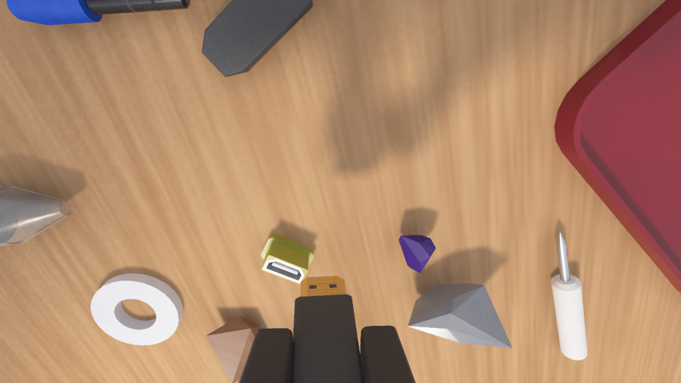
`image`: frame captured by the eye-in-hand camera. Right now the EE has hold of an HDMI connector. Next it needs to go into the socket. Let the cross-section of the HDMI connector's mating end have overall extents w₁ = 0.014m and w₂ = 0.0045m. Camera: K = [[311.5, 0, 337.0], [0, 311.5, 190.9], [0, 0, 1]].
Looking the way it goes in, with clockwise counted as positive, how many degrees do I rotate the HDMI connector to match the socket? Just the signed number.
+27
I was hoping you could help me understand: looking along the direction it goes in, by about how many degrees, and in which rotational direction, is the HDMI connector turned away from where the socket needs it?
27° counterclockwise
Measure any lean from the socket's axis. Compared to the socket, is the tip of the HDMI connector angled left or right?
Left.
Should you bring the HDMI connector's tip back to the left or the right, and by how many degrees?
The right, 3°
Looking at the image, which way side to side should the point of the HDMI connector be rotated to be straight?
Right
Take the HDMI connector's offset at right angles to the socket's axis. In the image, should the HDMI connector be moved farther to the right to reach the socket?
No
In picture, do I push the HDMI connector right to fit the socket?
No
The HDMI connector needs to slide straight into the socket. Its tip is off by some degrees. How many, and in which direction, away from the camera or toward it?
9 degrees, toward the camera.
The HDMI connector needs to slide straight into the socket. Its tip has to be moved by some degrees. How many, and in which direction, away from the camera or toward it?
9 degrees, away from the camera.
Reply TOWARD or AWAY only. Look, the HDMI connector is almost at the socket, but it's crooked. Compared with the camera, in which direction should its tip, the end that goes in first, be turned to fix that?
AWAY
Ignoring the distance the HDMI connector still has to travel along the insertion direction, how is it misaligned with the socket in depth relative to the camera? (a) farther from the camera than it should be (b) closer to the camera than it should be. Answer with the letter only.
b
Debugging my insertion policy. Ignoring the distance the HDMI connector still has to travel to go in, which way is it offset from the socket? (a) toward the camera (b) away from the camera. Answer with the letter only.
a
